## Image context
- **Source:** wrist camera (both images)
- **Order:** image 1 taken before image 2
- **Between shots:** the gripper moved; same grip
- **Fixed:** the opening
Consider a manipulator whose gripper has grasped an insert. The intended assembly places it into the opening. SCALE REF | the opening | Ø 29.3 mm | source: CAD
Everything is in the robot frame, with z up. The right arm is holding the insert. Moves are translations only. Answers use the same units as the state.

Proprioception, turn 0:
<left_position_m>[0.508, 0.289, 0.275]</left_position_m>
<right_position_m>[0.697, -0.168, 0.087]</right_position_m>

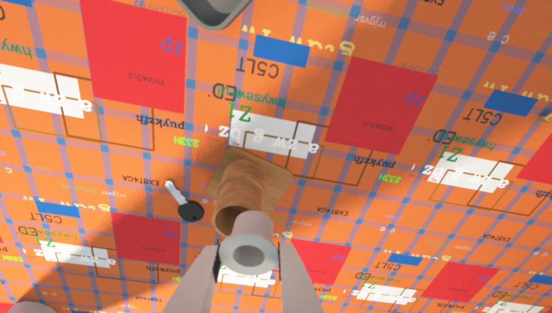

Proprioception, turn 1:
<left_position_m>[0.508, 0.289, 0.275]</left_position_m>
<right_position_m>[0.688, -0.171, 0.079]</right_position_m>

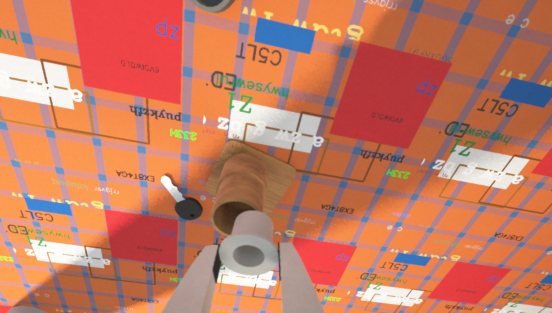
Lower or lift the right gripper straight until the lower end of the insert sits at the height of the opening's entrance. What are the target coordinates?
[0.688, -0.171, 0.074]
